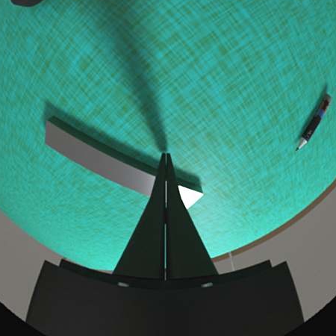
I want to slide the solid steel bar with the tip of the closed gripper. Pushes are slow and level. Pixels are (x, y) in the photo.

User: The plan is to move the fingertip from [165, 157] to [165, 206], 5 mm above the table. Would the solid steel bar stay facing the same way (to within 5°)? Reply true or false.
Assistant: false
